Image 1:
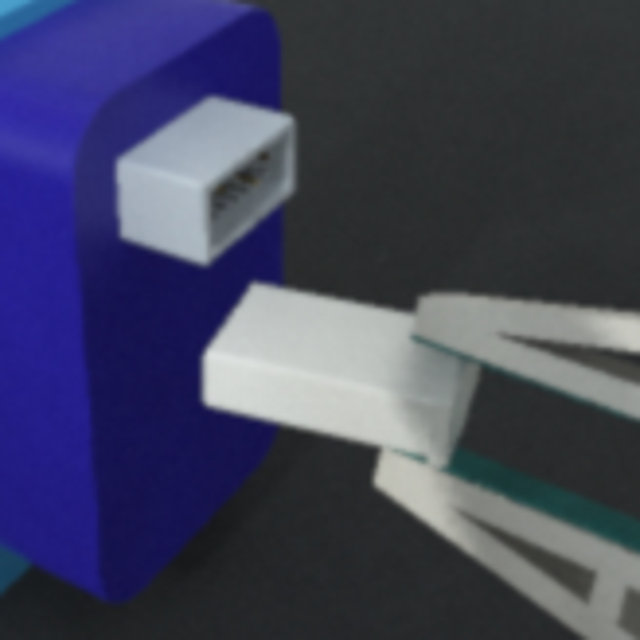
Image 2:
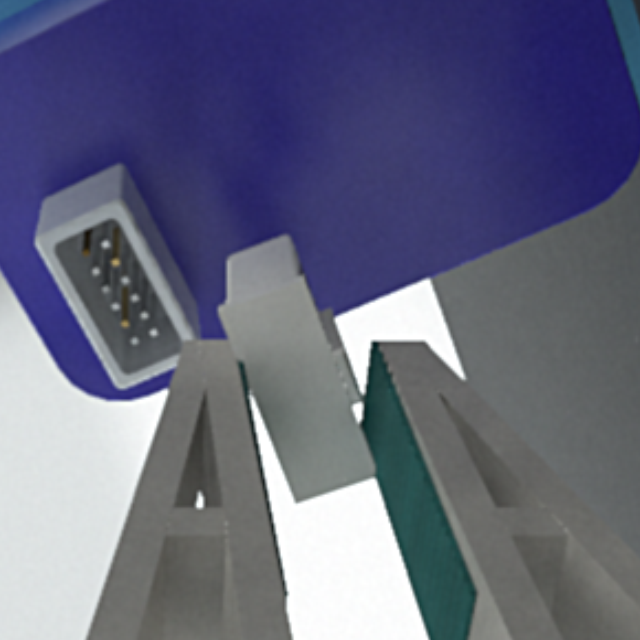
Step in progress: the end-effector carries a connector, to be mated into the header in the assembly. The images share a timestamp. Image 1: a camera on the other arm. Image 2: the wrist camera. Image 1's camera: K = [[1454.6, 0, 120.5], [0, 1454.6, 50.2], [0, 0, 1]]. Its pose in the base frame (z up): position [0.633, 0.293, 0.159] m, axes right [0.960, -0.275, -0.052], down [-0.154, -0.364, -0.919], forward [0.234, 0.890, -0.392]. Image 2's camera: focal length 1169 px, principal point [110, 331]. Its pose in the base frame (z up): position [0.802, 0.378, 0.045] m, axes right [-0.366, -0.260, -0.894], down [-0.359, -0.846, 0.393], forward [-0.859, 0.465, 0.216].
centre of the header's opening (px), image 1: [251, 189]
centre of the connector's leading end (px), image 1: [229, 341]
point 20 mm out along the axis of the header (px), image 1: [399, 231]
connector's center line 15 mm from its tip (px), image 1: [349, 367]
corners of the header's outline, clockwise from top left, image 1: [209, 191], [289, 130], [290, 187], [211, 251]
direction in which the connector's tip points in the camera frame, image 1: [-0.92, -0.13, 0.37]
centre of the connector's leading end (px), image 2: [285, 318]
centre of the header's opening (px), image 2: [120, 299]
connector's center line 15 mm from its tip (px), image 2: [292, 354]
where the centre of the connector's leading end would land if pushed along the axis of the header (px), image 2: [283, 309]
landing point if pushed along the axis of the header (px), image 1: [214, 336]
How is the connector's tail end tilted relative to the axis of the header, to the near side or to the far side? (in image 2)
near side
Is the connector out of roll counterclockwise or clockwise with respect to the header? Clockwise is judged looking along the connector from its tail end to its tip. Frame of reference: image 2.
clockwise
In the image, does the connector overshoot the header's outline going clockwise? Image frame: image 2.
Yes.
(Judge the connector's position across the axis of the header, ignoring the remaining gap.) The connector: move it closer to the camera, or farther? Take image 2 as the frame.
Closer
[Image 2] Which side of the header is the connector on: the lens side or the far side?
the far side
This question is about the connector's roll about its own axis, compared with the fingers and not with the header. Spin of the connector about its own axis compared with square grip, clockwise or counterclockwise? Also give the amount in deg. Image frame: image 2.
22° counterclockwise
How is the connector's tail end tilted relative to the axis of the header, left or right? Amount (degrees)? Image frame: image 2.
3° left
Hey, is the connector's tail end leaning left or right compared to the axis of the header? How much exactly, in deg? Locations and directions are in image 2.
3° left
